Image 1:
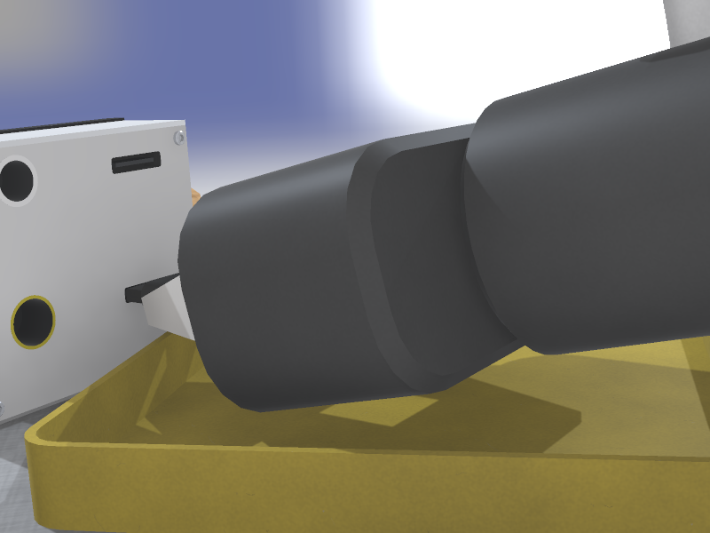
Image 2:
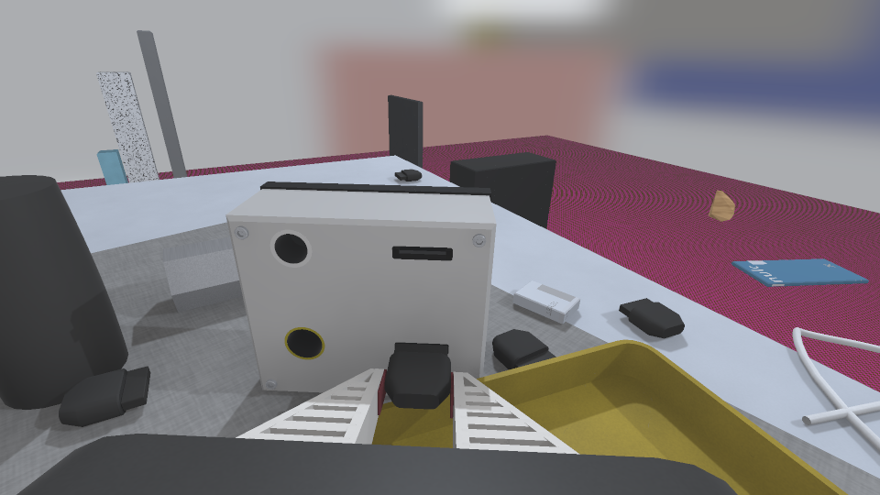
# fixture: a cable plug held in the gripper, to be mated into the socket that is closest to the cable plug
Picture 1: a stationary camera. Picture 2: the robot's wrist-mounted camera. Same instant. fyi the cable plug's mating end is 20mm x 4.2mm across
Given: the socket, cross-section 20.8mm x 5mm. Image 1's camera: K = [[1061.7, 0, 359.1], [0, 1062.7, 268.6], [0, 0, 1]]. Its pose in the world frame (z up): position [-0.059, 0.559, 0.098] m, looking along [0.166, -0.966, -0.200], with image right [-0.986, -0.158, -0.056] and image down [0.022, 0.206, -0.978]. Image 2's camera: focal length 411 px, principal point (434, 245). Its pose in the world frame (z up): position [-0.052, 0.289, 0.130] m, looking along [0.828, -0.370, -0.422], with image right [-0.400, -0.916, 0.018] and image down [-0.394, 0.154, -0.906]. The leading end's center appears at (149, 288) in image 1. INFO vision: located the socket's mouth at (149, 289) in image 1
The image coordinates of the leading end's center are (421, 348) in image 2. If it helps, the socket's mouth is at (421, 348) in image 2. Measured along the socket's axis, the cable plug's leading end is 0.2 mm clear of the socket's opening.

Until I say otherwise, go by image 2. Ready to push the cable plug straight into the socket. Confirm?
Yes. It's lined up and straight, so guide it straight in.
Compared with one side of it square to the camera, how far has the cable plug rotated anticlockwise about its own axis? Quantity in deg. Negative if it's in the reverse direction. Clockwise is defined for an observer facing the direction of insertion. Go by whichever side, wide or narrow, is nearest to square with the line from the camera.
5
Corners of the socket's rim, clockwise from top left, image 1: (124, 288), (171, 274), (172, 289), (125, 303)
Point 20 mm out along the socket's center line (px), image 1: (194, 294)
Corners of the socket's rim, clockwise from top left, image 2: (394, 342), (449, 344), (448, 354), (394, 352)
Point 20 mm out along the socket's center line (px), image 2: (417, 386)
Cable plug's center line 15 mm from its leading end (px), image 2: (418, 376)
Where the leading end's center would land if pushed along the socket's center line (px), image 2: (421, 348)
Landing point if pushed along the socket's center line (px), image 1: (149, 288)
